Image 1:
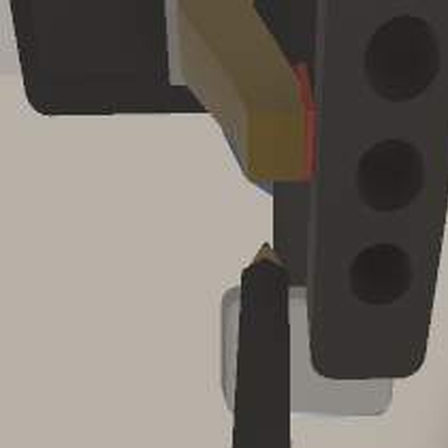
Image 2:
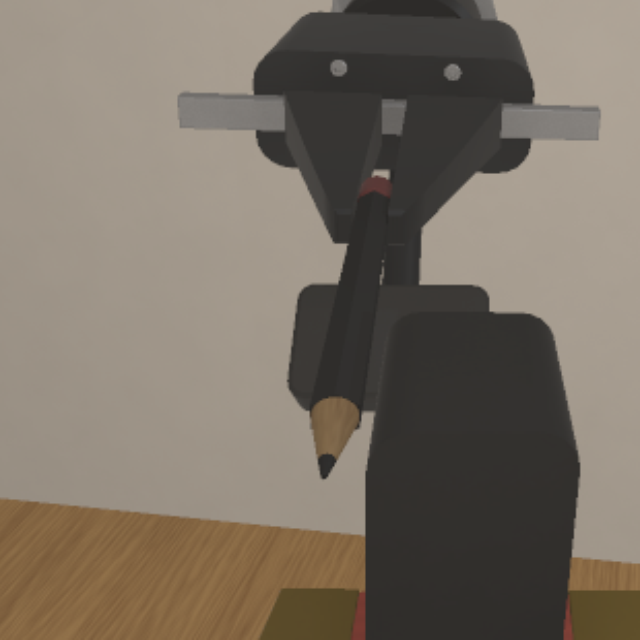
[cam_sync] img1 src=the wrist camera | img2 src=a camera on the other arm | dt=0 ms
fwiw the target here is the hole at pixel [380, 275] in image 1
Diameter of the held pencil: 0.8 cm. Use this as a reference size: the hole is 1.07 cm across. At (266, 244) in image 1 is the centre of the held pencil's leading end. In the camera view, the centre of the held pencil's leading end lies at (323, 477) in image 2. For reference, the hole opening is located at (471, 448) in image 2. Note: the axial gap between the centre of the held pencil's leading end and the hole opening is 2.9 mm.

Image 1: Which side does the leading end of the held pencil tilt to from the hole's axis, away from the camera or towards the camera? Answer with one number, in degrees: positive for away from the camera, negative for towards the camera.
-1
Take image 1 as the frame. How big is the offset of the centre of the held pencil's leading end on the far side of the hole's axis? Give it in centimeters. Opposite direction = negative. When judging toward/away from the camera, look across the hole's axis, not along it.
-0.9
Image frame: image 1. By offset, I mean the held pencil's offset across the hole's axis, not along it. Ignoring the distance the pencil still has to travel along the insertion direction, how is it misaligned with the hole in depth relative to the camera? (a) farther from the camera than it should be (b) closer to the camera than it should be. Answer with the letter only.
b
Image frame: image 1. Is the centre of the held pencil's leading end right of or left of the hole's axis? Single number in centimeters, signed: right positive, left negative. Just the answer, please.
-1.8
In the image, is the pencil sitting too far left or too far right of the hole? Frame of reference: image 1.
Left
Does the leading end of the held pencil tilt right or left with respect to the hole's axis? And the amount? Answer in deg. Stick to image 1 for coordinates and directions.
1° right
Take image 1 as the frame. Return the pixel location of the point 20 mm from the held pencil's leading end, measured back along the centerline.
(264, 312)
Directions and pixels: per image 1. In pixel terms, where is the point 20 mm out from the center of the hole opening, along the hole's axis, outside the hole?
(392, 340)
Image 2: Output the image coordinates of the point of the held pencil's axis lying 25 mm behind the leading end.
(345, 362)
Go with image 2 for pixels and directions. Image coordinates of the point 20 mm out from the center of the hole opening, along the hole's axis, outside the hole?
(469, 358)
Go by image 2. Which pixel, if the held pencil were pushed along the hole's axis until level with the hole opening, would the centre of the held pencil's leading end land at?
(320, 493)
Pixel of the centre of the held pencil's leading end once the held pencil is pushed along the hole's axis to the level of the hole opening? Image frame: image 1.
(266, 235)
